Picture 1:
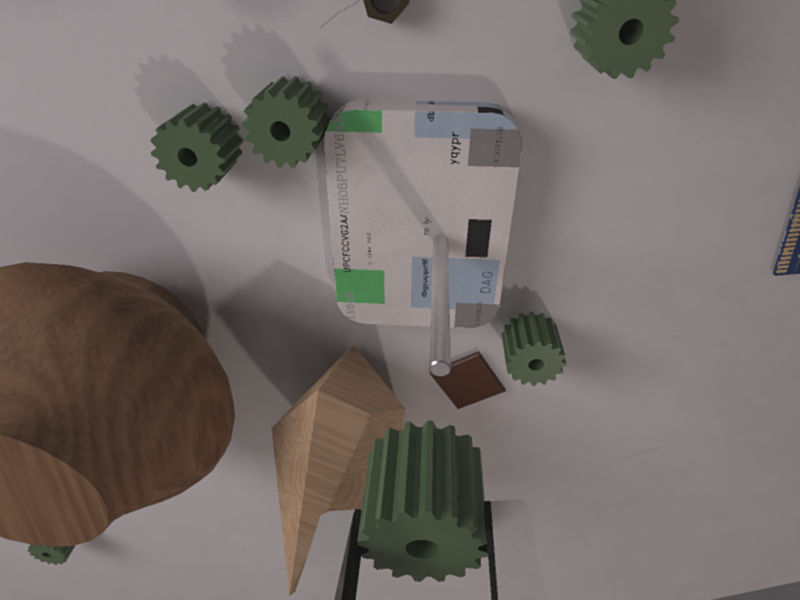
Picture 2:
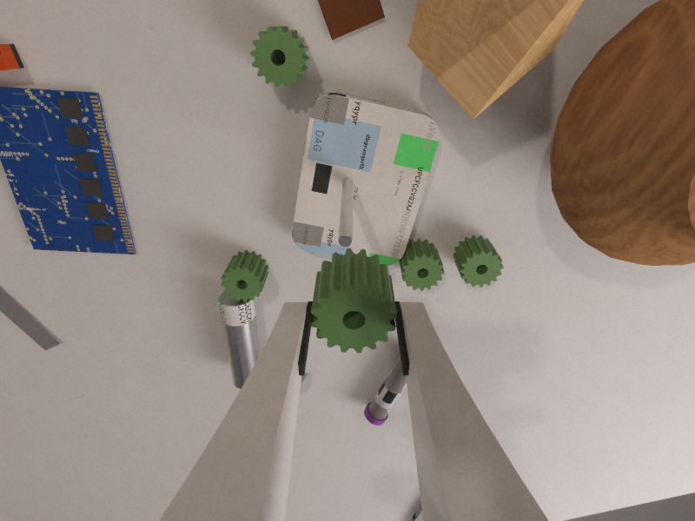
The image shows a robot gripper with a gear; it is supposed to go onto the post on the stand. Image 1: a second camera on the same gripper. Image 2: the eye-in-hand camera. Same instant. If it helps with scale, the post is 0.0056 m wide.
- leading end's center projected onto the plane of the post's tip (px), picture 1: (428, 369)
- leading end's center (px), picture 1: (425, 458)
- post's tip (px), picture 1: (440, 369)
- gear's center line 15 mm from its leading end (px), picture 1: (423, 522)
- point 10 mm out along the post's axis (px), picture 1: (440, 397)
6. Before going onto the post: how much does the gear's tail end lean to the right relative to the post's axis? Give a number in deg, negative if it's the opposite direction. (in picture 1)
0
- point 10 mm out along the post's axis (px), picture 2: (345, 253)
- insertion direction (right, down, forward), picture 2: [0.00, -0.49, 0.87]
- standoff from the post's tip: 28.1 mm
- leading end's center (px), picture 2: (353, 281)
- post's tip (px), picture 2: (345, 241)
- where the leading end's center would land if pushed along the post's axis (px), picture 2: (353, 242)
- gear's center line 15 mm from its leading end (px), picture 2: (353, 308)
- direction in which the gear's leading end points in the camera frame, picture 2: [0.00, -0.49, 0.87]
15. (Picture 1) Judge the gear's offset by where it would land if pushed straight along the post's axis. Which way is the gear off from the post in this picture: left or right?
left
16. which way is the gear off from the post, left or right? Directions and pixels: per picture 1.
left
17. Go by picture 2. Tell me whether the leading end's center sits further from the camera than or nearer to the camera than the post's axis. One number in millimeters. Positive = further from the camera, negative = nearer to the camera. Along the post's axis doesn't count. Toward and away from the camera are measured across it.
0.3
